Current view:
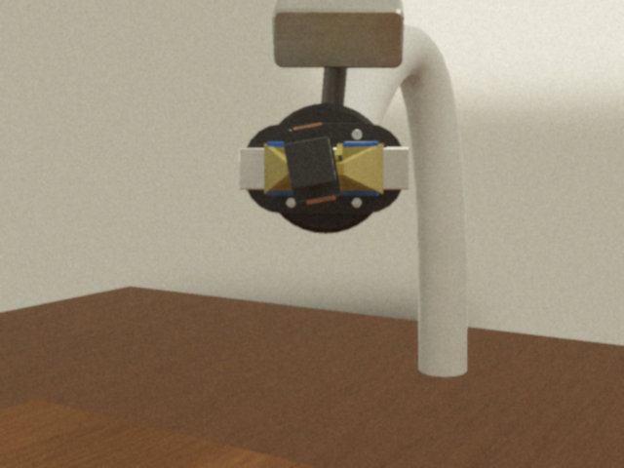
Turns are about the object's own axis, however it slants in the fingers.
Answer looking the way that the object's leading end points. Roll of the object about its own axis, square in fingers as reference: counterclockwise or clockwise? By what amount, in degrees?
10 degrees clockwise
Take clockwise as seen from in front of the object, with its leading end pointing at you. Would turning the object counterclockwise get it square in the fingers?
no
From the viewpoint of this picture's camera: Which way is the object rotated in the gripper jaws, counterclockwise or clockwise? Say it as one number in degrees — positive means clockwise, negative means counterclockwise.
-10
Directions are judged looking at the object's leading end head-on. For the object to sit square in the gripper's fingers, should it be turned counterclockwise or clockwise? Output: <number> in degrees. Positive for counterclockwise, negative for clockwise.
-10
